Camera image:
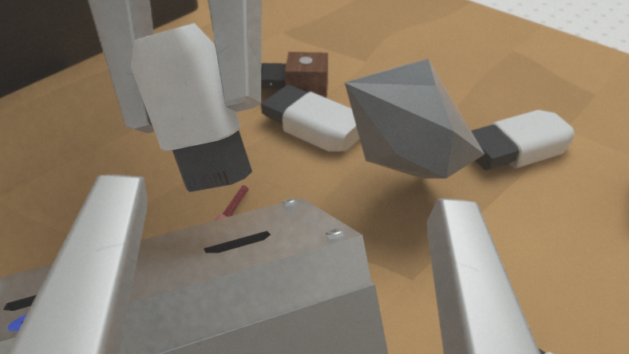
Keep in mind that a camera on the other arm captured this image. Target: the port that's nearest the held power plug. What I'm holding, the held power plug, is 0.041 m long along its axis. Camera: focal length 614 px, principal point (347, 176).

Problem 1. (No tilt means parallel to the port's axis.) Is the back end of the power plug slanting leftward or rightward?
It slants leftward.
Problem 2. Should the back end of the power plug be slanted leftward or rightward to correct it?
It should be slanted rightward.
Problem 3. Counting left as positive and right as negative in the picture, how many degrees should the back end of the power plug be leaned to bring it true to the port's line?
-5°
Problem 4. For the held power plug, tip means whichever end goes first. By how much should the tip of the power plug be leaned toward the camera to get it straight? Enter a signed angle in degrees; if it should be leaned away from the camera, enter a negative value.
4°
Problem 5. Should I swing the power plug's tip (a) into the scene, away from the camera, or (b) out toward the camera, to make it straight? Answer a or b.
b
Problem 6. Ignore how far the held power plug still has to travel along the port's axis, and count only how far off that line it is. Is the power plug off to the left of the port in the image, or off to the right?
It's off to the left.
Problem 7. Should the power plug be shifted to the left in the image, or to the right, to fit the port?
It should be shifted to the right.
